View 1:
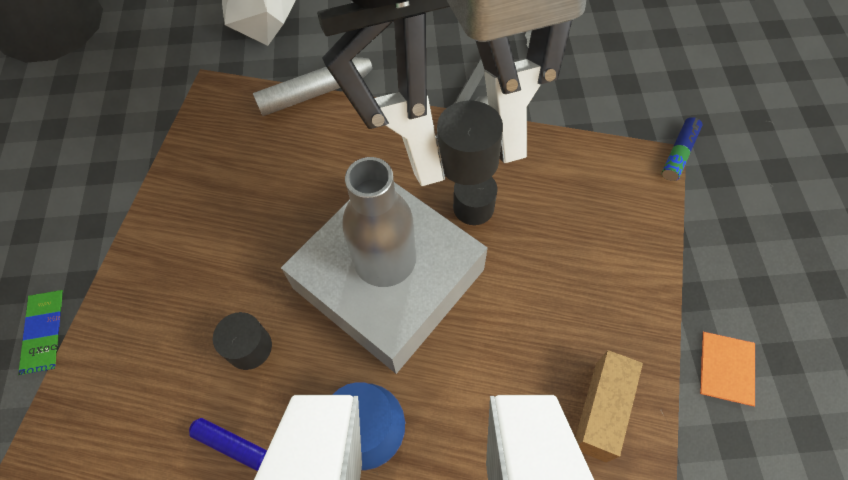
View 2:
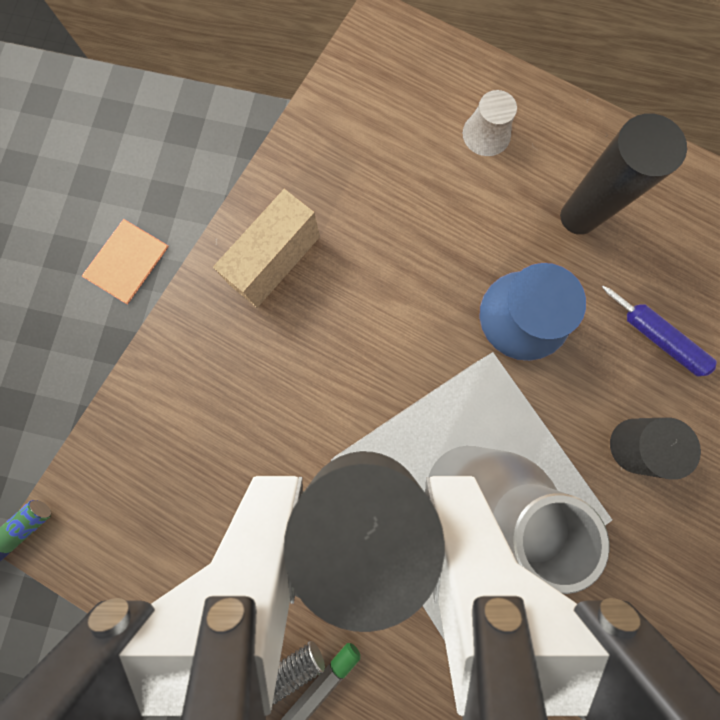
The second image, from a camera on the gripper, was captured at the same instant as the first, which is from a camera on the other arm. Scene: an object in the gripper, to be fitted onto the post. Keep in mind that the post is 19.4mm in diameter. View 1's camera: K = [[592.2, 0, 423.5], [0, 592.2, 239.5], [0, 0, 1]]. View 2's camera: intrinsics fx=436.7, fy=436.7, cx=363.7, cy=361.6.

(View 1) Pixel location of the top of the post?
(368, 176)
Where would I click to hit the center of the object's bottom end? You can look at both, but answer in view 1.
(468, 160)
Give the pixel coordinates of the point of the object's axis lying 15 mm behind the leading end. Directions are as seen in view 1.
(469, 136)
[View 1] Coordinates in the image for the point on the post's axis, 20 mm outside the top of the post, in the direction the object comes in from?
(363, 147)
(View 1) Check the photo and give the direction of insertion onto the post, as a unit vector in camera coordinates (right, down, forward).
[0.02, 0.45, 0.89]
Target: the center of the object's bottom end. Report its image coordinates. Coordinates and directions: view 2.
(364, 512)
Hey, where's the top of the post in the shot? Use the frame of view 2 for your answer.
(562, 543)
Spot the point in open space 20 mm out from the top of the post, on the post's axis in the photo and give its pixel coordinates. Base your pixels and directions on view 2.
(619, 576)
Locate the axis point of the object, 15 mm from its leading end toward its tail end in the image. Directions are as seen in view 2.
(364, 534)
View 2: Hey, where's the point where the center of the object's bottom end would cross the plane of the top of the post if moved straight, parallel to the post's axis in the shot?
(364, 511)
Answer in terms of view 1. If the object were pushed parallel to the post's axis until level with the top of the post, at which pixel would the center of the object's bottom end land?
(468, 162)
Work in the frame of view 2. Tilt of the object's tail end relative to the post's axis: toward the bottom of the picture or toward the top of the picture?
Down
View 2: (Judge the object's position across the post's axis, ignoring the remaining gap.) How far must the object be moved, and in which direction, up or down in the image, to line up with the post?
6.2 mm down
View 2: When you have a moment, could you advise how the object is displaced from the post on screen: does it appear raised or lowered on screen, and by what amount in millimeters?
Raised, 6.2 mm
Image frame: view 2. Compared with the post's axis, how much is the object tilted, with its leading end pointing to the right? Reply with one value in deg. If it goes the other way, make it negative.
0
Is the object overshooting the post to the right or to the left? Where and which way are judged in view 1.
right
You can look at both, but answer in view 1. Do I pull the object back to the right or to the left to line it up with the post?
left
